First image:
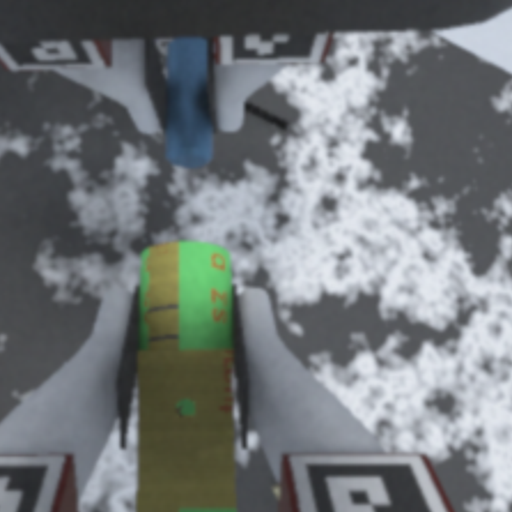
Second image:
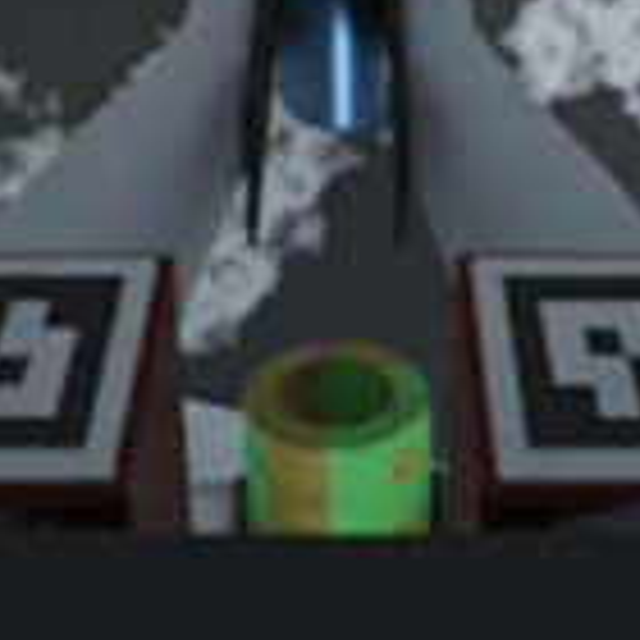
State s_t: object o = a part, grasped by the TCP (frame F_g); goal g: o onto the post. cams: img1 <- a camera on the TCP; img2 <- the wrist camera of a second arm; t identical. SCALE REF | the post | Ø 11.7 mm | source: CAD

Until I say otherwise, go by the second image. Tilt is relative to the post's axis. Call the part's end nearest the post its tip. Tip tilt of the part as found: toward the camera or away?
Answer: As found, the tip is tilted 6.6° away from the camera.
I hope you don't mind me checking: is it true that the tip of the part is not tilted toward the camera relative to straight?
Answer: Yes
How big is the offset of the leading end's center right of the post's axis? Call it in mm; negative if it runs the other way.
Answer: 0
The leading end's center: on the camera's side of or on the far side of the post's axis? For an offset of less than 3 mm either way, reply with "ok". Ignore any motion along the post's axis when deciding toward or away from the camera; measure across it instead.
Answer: Camera's side
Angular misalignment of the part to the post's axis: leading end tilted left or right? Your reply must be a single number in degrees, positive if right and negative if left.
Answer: -0.6
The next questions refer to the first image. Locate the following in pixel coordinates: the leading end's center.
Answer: [185, 256]
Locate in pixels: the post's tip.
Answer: [189, 161]
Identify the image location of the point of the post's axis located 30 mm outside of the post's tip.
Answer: [189, 282]
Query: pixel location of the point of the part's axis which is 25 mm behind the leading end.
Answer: [186, 372]
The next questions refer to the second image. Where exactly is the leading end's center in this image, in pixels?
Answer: [335, 391]
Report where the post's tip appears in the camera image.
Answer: [333, 111]
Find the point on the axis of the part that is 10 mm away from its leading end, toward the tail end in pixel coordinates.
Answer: [337, 477]
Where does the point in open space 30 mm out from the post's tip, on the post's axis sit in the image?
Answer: [336, 345]
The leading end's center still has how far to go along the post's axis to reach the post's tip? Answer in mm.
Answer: 26 mm
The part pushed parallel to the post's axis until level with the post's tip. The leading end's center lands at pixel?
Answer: [332, 169]
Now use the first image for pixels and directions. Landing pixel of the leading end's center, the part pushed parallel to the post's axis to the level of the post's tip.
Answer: [186, 142]
